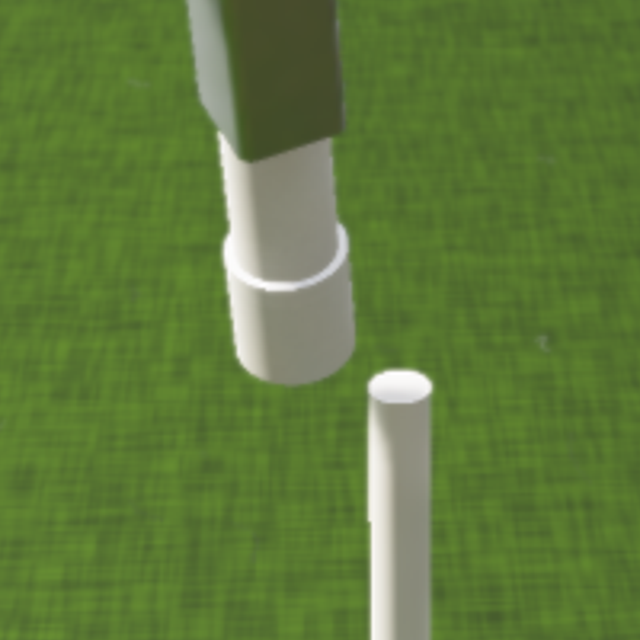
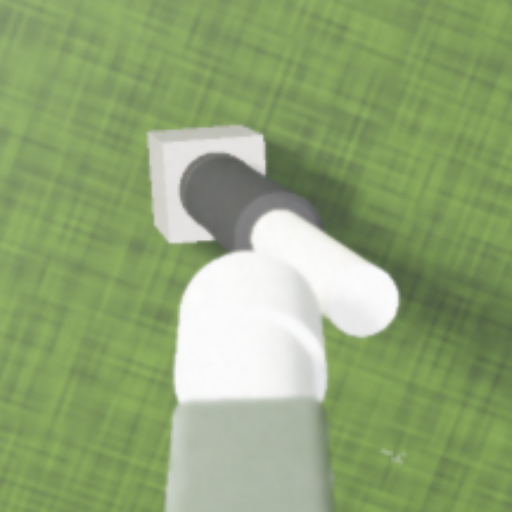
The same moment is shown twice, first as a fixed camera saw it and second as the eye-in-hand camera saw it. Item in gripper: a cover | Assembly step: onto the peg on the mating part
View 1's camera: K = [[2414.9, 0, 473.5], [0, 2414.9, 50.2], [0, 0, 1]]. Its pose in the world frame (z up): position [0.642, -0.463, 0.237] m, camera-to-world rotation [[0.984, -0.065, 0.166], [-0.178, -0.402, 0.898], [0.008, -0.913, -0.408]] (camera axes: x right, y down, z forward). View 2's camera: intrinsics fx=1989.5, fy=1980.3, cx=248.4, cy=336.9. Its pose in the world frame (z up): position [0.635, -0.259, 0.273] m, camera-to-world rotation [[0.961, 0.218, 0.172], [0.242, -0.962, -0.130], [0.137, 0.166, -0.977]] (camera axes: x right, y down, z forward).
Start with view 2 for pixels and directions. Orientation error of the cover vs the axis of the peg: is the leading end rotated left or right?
Right

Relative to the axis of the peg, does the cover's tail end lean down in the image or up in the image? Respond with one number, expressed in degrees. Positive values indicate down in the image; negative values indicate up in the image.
+12

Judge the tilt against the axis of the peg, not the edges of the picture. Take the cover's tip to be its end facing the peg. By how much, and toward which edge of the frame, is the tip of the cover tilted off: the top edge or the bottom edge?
12° toward the top edge

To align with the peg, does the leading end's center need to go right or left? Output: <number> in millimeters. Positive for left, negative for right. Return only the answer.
-10.0

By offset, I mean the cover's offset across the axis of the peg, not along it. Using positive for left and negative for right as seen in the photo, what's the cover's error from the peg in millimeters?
+10.0 mm
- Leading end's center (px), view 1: (296, 344)
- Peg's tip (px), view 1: (399, 387)
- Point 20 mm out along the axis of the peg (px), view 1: (398, 194)
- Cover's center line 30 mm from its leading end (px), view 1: (269, 84)
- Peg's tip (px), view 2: (362, 301)
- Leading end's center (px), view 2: (250, 316)
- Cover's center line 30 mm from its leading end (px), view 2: (251, 492)
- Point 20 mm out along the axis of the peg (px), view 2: (417, 343)
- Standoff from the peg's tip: 7.0 mm
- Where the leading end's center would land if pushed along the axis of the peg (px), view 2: (238, 303)
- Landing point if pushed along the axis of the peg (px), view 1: (297, 410)

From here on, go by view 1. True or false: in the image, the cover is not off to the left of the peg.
False
